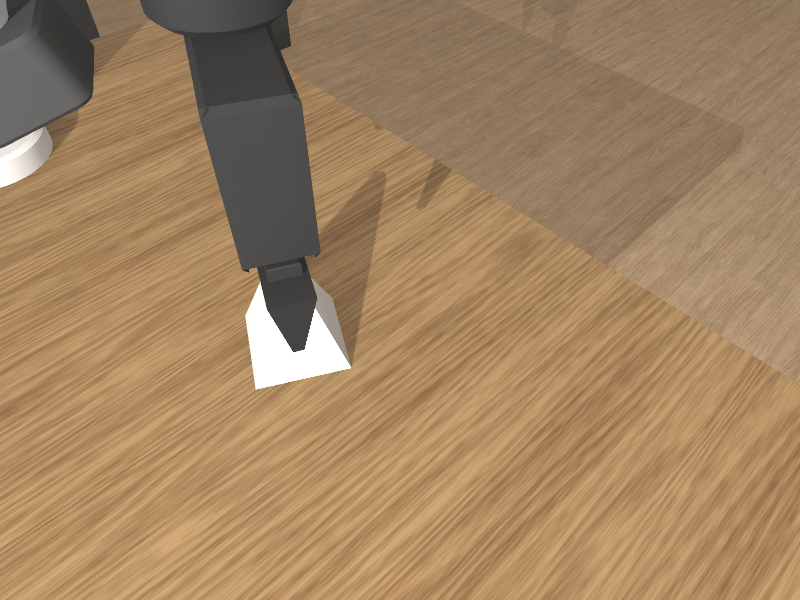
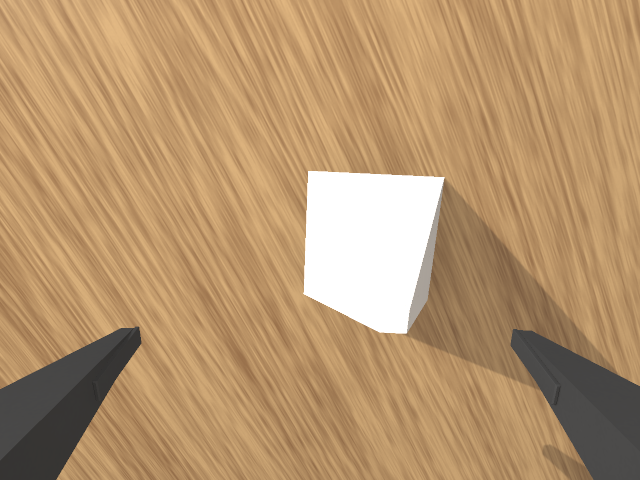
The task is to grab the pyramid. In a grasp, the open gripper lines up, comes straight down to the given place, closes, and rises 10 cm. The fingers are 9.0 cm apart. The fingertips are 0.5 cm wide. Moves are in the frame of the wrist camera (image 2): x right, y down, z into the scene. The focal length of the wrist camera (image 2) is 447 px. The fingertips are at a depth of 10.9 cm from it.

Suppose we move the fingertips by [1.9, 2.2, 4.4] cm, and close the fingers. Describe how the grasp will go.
The fingers miss it, and close on air.
